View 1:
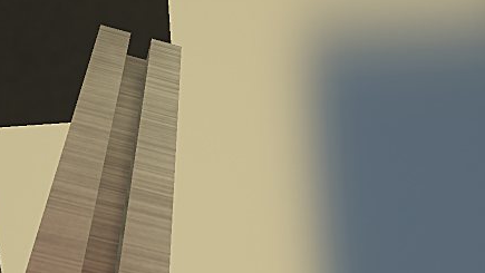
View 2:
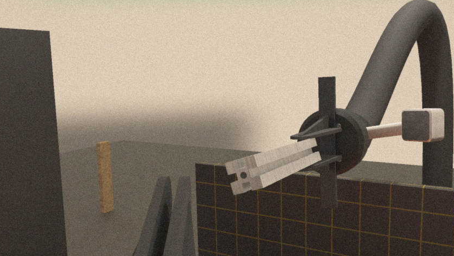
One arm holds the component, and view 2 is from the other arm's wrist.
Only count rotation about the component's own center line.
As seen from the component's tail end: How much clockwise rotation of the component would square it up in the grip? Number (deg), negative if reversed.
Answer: -16

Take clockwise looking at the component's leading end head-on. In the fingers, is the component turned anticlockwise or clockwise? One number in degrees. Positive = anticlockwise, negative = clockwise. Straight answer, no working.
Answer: 16
